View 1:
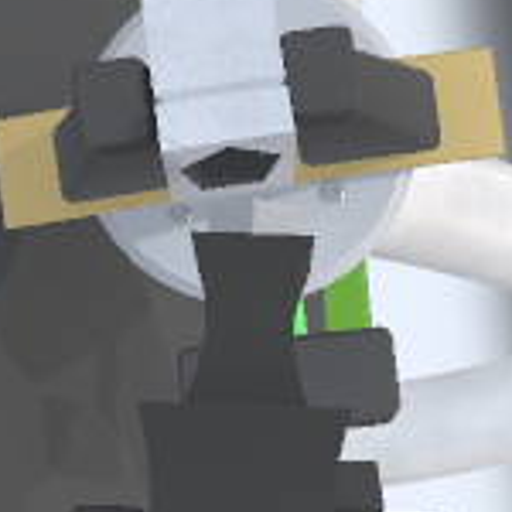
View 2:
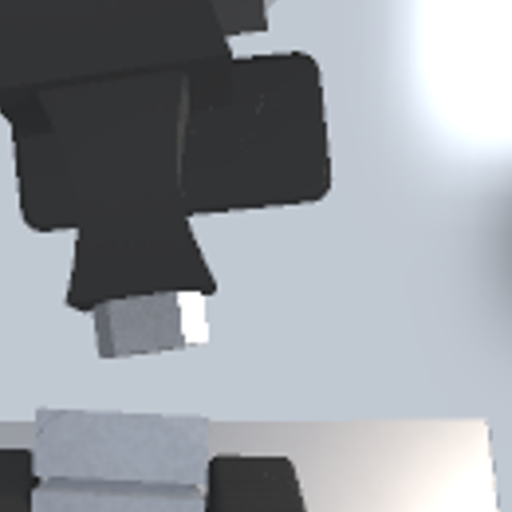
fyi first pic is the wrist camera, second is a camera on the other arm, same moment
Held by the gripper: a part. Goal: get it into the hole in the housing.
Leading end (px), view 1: (254, 212)
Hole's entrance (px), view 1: (230, 169)
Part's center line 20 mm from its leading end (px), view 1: (248, 369)
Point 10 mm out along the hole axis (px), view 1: (242, 241)
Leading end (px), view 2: (152, 351)
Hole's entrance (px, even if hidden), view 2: (128, 416)
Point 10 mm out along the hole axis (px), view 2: (133, 318)
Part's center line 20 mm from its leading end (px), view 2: (125, 158)
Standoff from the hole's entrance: 0.7 cm
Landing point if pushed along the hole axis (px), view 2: (149, 417)
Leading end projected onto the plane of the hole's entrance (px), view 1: (247, 164)
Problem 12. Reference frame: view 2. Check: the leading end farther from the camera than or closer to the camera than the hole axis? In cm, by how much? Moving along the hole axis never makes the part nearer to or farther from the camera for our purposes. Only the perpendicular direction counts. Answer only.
0.1 cm farther
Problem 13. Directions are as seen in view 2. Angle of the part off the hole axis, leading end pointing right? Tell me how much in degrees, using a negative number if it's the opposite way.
11
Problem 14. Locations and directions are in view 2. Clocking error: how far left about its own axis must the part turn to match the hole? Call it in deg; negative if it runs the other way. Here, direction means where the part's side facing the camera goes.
-1
